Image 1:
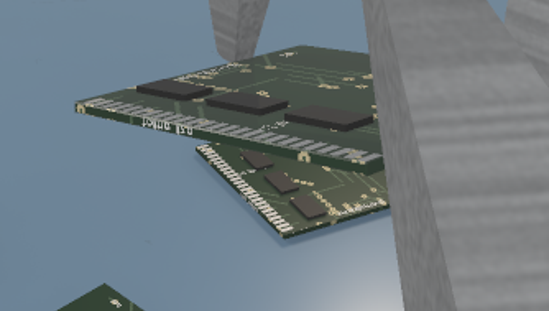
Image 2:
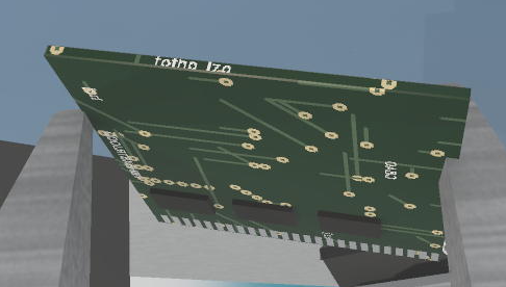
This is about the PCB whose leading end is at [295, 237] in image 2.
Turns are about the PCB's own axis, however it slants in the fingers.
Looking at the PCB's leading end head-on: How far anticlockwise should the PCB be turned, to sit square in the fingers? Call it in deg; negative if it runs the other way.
-14
